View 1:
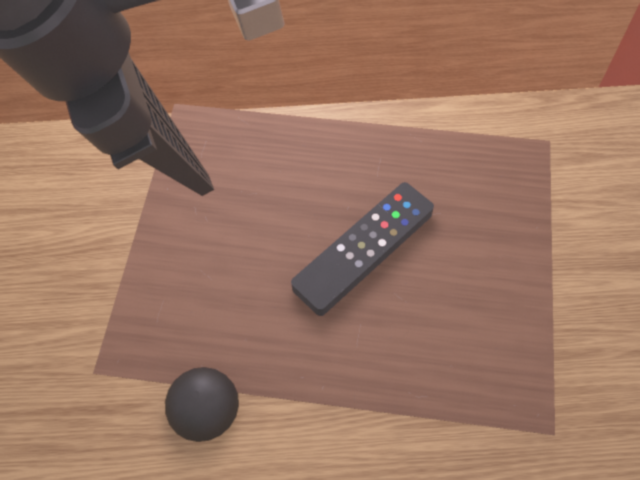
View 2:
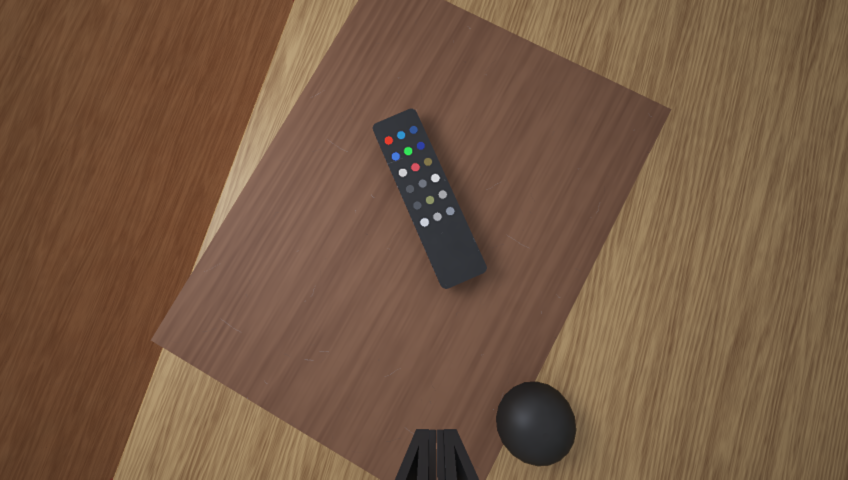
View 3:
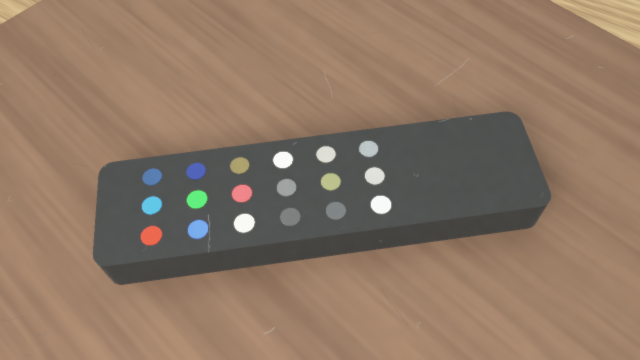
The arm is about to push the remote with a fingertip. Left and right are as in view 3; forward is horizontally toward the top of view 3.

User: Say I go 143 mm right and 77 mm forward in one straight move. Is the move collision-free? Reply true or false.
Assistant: true
